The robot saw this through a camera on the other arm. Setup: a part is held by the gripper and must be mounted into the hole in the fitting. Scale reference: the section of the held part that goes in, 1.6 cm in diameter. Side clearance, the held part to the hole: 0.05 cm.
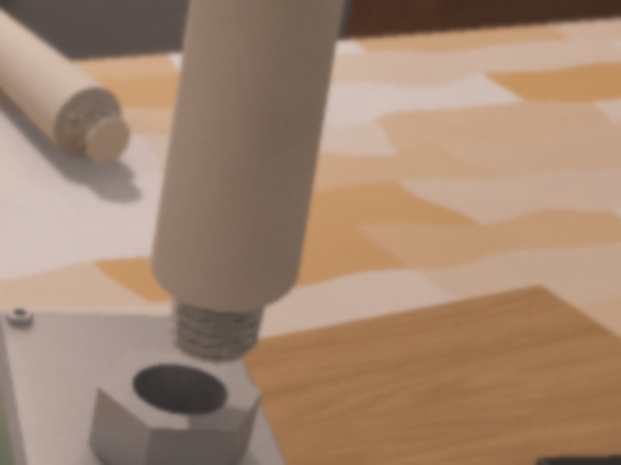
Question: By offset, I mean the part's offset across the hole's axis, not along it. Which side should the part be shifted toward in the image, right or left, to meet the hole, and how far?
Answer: Left, 4 mm
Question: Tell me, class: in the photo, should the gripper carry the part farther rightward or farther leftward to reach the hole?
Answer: It should carry it farther leftward.
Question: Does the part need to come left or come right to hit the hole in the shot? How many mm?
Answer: Left, 4 mm
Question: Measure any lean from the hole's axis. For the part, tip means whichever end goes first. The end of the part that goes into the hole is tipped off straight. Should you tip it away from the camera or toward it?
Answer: toward
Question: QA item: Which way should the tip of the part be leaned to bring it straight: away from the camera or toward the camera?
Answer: The tip should be leaned 12° toward the camera.
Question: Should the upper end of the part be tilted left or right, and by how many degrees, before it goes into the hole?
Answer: Right, 2 degrees
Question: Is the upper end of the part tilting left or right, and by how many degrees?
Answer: Left, 2 degrees
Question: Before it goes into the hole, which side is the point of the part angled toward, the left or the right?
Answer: It's angled toward the right.
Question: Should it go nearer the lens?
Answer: Yes
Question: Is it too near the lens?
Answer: No
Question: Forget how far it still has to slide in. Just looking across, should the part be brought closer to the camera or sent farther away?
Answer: closer
